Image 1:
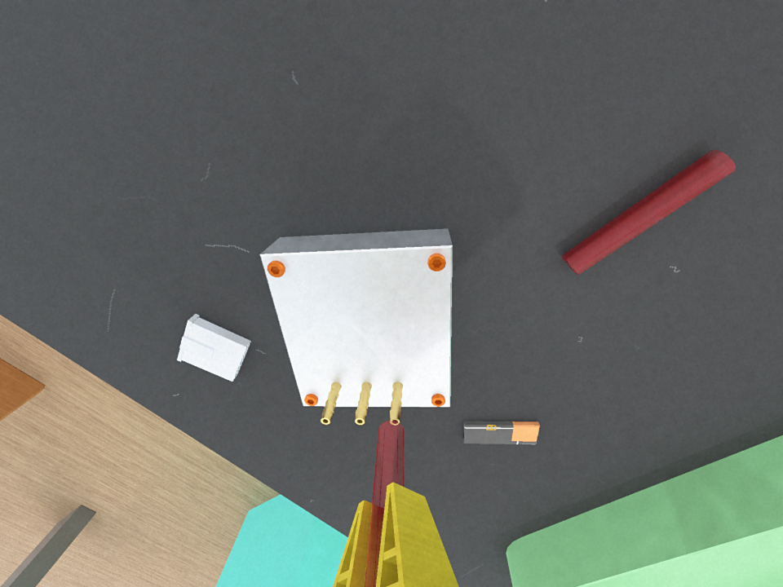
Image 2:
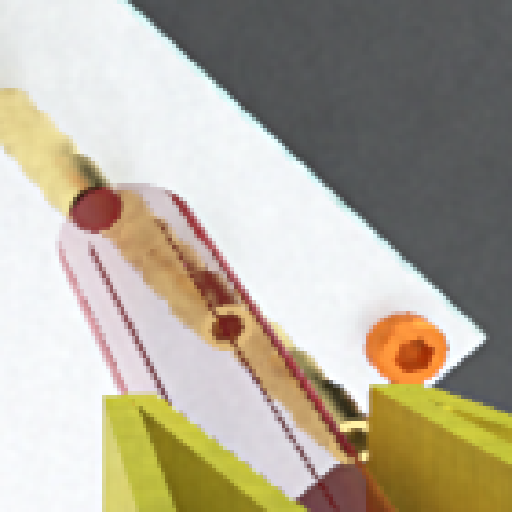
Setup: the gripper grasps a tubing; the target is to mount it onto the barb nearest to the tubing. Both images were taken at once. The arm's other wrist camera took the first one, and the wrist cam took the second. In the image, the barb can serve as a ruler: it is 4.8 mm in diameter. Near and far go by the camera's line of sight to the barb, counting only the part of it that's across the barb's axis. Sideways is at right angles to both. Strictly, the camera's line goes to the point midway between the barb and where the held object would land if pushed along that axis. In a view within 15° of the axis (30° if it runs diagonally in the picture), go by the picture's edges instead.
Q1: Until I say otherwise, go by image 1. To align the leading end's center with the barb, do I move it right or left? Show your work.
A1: Leading end at (391,430), barb at (394,421)
Gap along the axis ≈ 3.8 mm
Pushed straight on, it lands at (392,421)
Its miss has a component of 2.9 px left
Scale that way ≈ 2.56 px/mm
Offset = 2.9 / 2.56 = 1.1 mm
Answer: right
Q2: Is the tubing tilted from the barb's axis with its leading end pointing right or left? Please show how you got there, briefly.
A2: Leading end at (391,430)
20 mm back along its center line: (389,477)
If it were straight, that would be at (386,482)
The difference has a component of 2.2 px right
At about 3.09 px/mm, that's 2.2 / 3.09 = 0.7 mm
Its back end leans asin(0.7 / 20) = 2° that way, so its leading end points left
Answer: left
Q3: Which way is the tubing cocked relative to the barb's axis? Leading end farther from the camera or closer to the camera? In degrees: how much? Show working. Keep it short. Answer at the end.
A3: If it were straight, the tubing would be seen about 52° from end-on
It's seen about 44° from end-on
Its back end leans 52 - 44 = 8° closer to the camera, so its leading end points farther from the camera
Answer: 8° farther
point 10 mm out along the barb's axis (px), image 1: (393,444)
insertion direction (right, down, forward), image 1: [0.07, -0.47, 0.88]
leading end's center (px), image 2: (128,242)
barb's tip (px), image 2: (96,209)
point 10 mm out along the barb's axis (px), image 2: (155,273)
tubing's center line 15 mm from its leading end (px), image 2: (197,366)
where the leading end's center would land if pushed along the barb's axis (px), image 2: (106,219)
